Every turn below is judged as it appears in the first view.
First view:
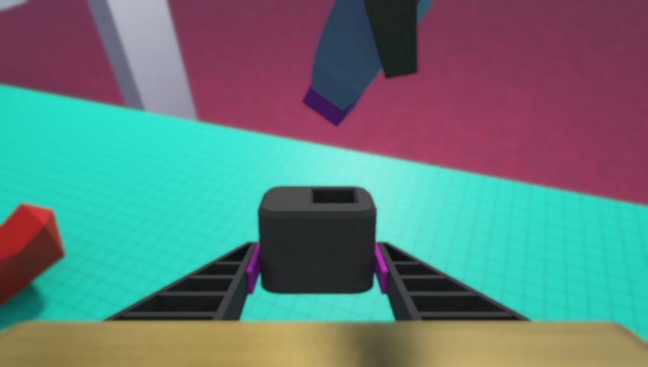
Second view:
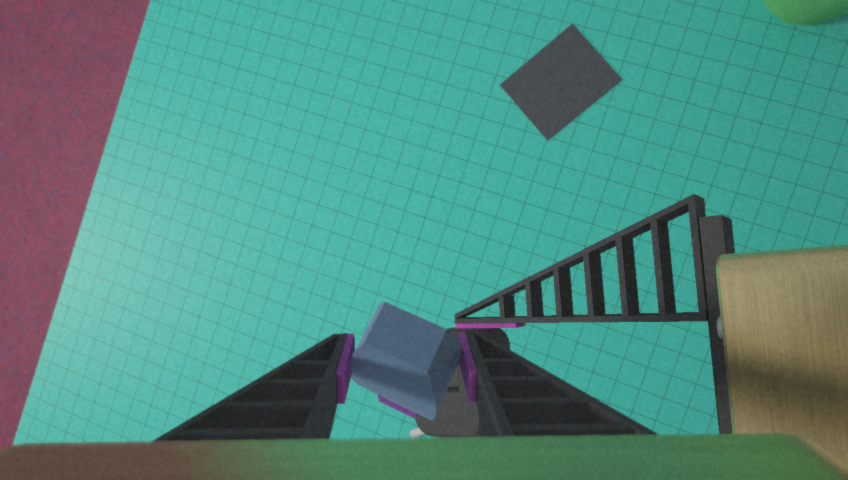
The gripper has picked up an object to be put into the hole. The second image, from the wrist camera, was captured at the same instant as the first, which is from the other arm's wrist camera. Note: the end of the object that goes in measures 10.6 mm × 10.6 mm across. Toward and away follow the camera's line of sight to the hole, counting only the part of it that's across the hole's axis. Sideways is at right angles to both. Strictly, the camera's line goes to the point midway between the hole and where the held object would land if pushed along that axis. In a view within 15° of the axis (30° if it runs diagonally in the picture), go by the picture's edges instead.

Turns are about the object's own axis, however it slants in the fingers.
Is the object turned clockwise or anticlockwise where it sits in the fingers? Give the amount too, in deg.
clockwise, 26 deg

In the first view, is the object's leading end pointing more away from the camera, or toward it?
away

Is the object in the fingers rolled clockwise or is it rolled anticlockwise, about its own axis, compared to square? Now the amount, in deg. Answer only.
clockwise, 26 deg
